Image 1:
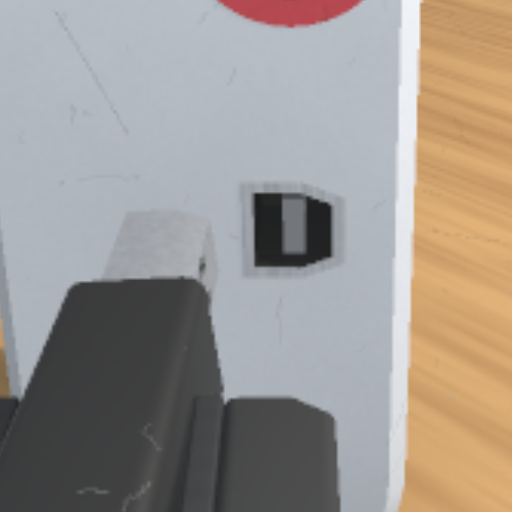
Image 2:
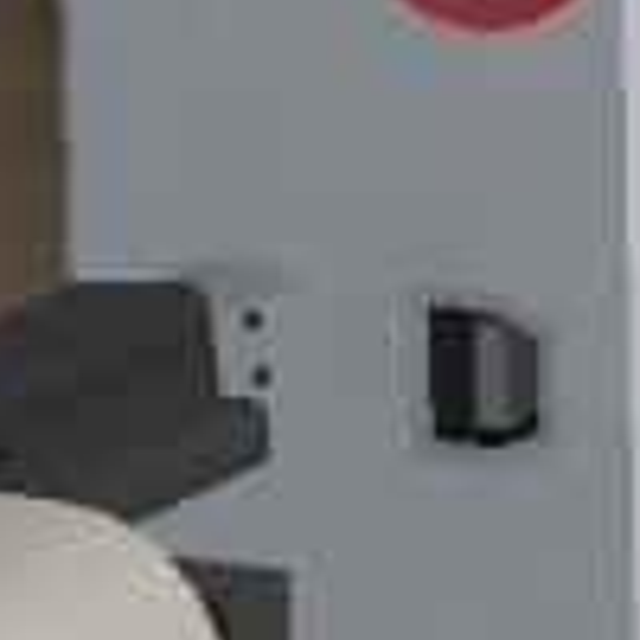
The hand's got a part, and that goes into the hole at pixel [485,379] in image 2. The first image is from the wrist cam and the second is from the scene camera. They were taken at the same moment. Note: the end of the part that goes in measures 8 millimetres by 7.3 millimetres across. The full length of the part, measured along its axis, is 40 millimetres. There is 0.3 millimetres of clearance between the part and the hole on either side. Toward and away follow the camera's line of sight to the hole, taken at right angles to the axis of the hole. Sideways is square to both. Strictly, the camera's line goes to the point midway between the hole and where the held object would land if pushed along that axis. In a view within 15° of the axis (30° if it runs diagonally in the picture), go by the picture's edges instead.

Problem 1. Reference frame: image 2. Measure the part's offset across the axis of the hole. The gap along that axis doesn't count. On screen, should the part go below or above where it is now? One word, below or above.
below

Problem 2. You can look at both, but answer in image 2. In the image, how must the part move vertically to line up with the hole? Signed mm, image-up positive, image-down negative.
-9.2 mm

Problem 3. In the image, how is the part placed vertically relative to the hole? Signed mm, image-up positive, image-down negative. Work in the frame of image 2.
+9.2 mm

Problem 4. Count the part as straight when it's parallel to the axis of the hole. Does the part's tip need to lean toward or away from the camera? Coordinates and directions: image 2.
It needs to lean away from the camera.

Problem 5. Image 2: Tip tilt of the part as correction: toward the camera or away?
As correction, the tip should be tilted 3° away from the camera.

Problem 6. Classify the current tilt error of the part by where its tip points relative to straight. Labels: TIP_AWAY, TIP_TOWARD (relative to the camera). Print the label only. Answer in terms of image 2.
TIP_TOWARD

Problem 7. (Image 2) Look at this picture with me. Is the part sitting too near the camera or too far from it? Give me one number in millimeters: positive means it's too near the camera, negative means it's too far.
-6.9 mm

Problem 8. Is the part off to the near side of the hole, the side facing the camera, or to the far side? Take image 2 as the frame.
far

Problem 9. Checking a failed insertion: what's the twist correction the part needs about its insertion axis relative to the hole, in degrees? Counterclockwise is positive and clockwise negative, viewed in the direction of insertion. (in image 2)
-6°
